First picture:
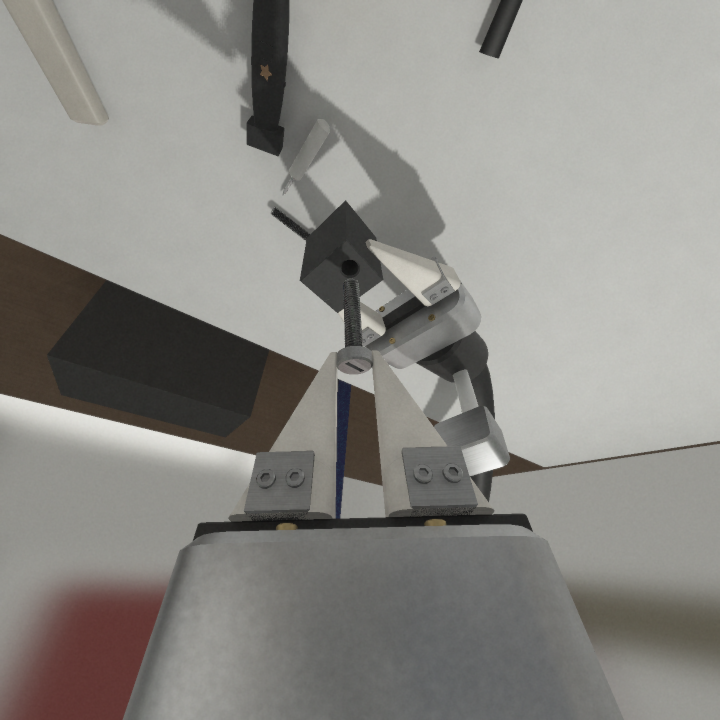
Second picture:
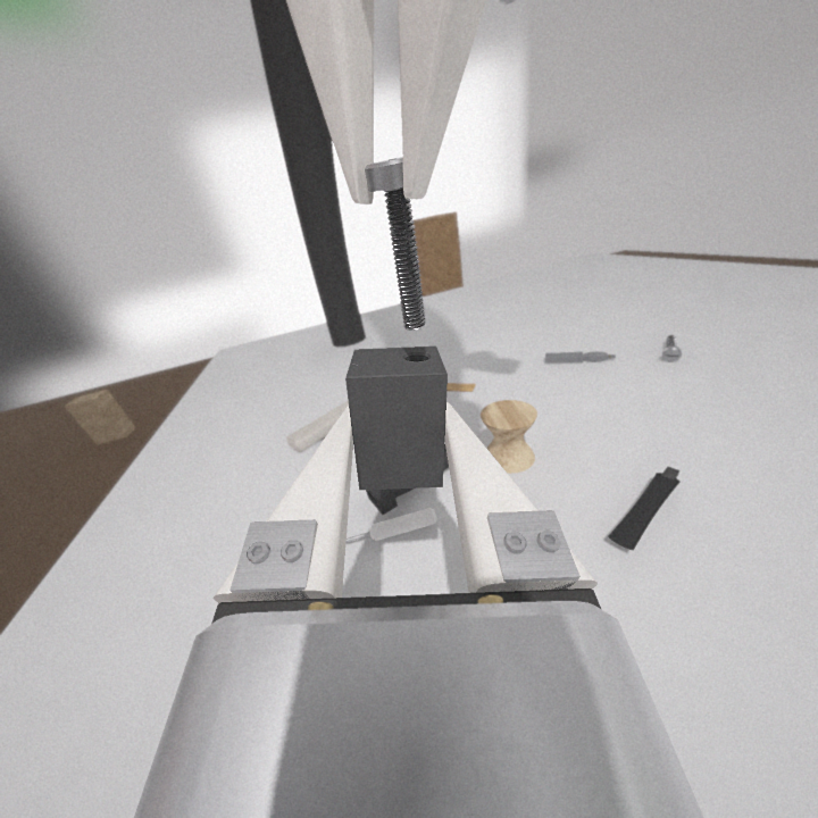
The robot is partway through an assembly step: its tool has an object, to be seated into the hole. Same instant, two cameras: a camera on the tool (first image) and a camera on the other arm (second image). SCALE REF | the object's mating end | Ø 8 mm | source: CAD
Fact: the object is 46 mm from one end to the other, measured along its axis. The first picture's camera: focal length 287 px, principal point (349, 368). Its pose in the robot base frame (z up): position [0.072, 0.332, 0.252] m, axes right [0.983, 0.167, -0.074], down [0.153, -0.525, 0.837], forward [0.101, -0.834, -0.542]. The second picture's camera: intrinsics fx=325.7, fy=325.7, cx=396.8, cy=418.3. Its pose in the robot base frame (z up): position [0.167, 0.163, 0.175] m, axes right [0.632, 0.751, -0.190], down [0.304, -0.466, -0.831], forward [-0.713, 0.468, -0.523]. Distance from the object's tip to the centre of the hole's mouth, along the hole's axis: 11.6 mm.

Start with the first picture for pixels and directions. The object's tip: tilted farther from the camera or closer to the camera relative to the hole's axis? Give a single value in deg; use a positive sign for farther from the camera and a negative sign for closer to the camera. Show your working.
Tip at (350, 284)
30 mm back along its center line: (353, 334)
If it were straight, that would be at (352, 324)
The difference has a component of 11.2 px farther from the camera
At about 1.74 px/mm, that's 11.2 / 1.74 = 6.4 mm
Its rear end leans asin(6.4 / 30) = 12° that way, so its tip points closer to the camera
Answer: -12
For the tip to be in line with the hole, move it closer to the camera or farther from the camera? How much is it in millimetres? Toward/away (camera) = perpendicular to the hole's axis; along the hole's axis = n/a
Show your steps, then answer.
The first picture: tip at (350, 284), hole at (349, 268)
The second picture: tip at (415, 325), hole at (416, 356)
Let g be the gap along the axis, d the offset away from the first picture's camera, and s the offset to the right in the first picture
s ≈ 0.3 mm
In the first picture it looks 7.1 mm out along the axis: 0.51 g + 0.86 d = 7.1
In the second picture it looks 10.6 mm out along the axis: 0.94 g - 0.27 d - 0.19 s = 10.6
Solving: g = 11.7 mm, d = 1.3 mm
Answer: closer, 1.3 mm
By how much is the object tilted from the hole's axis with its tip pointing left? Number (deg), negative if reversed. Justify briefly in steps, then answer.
Tip at (350, 284)
30 mm back along its center line: (353, 334)
If it were straight, that would be at (352, 324)
The difference has a component of 0.5 px right
At about 2.32 px/mm, that's 0.5 / 2.32 = 0.2 mm
Its rear end leans asin(0.2 / 30) = 0° that way
Answer: 0
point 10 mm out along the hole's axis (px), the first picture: (350, 279)
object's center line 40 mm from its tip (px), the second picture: (396, 188)
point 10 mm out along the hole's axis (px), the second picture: (416, 329)
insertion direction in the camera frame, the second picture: [0.04, 0.87, 0.50]
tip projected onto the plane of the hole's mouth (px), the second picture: (415, 357)
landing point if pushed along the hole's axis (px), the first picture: (350, 271)
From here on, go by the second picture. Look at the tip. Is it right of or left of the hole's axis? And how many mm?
left, 0.6 mm
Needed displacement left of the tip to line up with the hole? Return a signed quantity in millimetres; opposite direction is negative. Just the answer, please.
-0.6
